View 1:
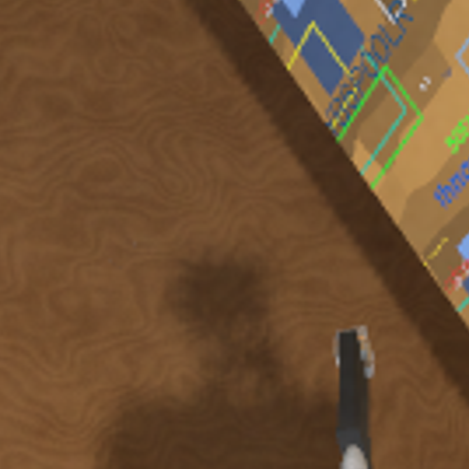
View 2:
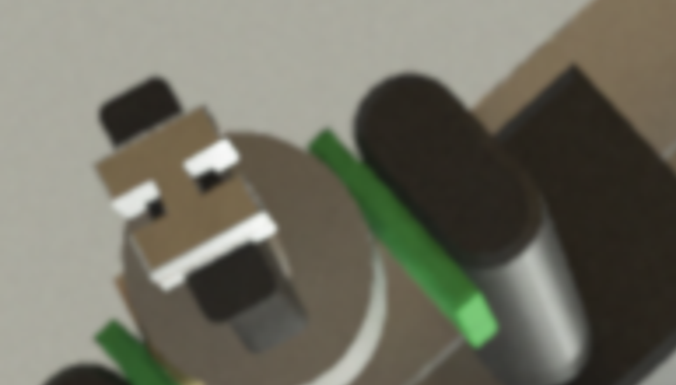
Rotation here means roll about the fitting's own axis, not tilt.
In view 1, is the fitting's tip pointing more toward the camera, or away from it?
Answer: away
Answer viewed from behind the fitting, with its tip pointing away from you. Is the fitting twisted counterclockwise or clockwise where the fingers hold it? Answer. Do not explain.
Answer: counterclockwise
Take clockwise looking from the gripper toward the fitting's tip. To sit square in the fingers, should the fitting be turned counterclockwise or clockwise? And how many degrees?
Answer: clockwise, 14 degrees
